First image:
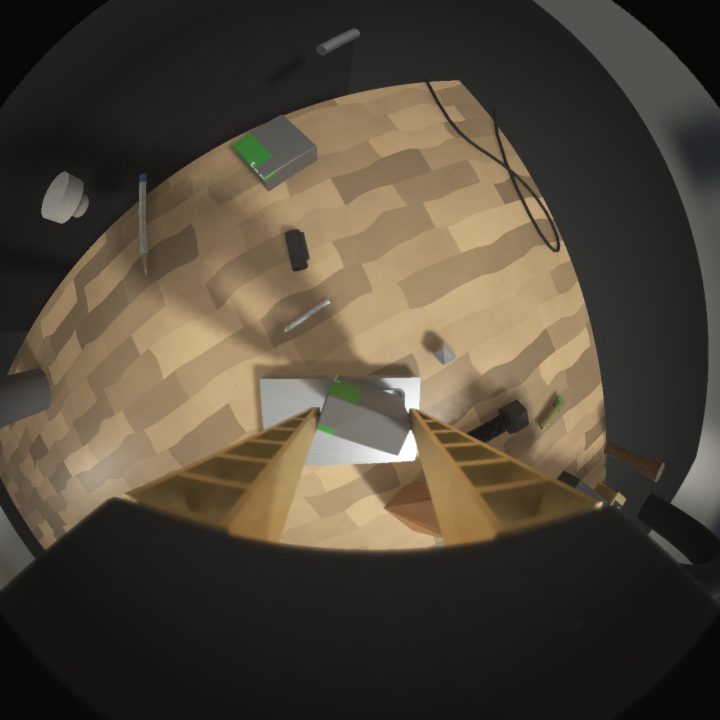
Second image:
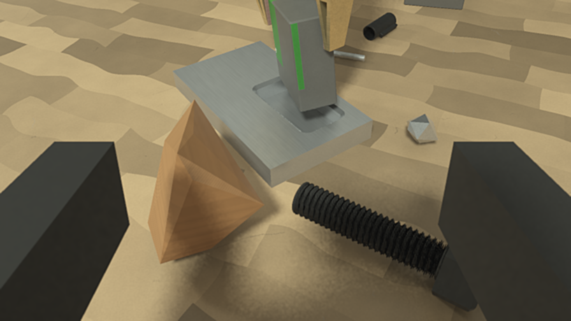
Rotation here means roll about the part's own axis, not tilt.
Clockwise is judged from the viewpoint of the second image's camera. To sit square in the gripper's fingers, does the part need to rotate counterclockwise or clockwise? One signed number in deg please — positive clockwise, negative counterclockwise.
-19
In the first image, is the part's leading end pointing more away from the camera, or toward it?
away
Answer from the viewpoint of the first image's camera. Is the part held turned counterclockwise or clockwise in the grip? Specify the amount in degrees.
clockwise, 19 degrees
